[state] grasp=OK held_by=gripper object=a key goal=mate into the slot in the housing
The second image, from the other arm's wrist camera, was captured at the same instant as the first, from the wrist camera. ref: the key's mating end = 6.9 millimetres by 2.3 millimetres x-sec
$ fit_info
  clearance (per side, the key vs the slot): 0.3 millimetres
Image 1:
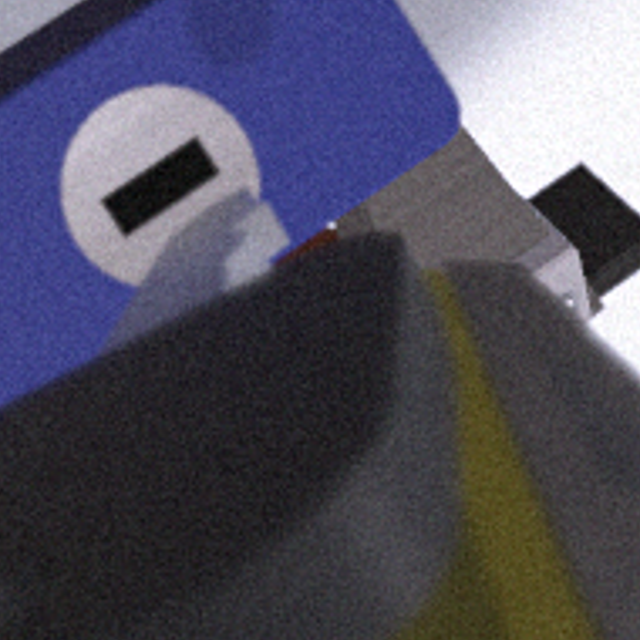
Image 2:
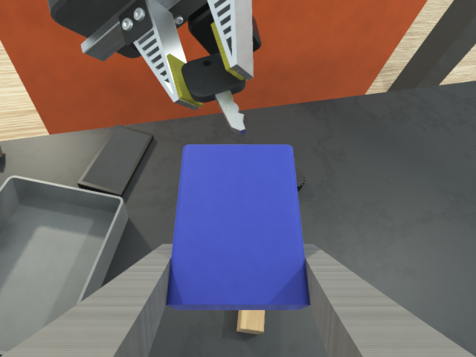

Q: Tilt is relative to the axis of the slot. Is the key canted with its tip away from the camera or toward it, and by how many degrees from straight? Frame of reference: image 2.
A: Tip toward the camera, 3.6°

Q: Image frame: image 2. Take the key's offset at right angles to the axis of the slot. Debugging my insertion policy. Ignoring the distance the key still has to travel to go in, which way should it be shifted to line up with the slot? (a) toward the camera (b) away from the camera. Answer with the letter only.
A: b

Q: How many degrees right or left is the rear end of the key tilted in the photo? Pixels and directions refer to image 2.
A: 21.7° left.

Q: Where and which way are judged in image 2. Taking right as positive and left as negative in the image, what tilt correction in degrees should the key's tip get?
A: -21.7°

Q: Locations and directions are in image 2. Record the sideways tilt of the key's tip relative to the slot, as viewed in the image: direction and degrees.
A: Right, 21.7°

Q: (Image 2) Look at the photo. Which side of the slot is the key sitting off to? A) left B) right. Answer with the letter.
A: B

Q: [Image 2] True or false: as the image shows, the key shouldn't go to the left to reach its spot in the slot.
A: False
